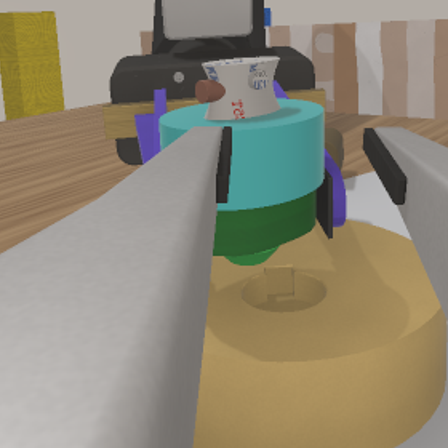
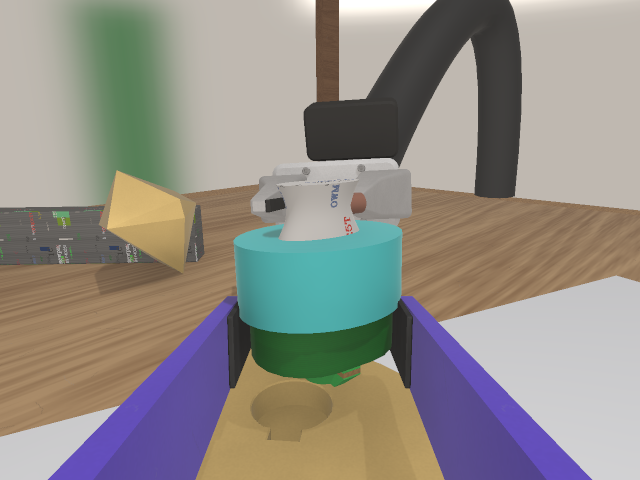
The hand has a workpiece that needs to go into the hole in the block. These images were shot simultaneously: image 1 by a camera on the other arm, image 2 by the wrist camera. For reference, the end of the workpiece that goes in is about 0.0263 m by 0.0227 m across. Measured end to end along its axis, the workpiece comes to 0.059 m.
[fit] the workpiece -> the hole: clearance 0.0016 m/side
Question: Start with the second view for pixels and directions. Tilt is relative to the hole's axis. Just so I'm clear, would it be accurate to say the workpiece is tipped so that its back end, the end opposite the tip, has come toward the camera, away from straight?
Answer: No
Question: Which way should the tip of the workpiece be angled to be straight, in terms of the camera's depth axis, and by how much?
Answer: Away from the camera, 2°
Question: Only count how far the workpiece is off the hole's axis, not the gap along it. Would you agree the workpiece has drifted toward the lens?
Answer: Yes
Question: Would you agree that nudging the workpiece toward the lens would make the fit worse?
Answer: Yes
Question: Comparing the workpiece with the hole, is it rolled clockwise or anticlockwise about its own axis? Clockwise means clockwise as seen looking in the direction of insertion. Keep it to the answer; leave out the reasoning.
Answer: Anticlockwise
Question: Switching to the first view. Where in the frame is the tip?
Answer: (248, 256)
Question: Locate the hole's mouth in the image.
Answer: (283, 289)
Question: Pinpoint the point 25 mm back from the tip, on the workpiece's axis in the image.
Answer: (245, 177)
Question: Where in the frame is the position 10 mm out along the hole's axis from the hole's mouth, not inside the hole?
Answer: (282, 258)
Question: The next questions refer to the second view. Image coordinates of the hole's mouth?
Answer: (292, 403)
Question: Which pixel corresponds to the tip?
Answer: (323, 373)
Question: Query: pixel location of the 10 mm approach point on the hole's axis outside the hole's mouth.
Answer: (291, 375)
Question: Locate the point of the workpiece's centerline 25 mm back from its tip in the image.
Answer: (322, 297)
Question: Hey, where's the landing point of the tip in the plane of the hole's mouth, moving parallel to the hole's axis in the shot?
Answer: (324, 405)
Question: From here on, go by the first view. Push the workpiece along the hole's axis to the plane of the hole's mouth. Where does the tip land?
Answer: (249, 291)
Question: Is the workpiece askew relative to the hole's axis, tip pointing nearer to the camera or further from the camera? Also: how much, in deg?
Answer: 2 deg further
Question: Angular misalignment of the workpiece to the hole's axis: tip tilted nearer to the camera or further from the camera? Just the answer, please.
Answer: Further
